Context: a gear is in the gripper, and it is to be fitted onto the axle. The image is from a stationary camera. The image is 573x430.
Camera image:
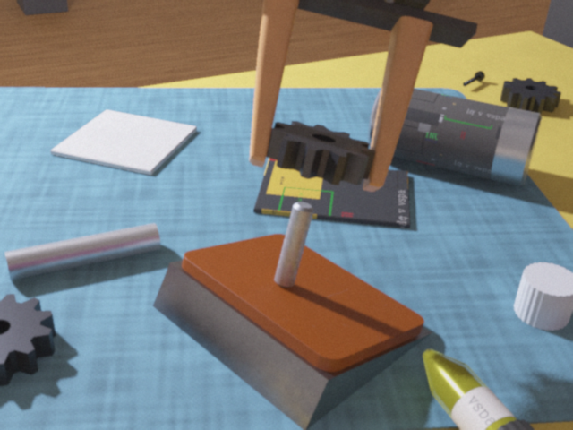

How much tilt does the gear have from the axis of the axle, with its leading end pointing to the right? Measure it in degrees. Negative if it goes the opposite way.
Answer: 0
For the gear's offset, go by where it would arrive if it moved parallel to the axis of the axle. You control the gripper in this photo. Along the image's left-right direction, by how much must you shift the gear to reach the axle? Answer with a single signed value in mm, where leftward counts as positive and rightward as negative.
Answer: +0.9 mm
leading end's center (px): (316, 165)
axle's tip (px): (304, 205)
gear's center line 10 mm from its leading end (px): (322, 145)
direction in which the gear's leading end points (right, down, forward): [-0.23, 0.91, 0.36]
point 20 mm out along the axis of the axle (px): (314, 166)
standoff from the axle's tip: 20.8 mm
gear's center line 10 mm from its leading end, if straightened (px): (322, 145)
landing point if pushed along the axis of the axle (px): (306, 205)
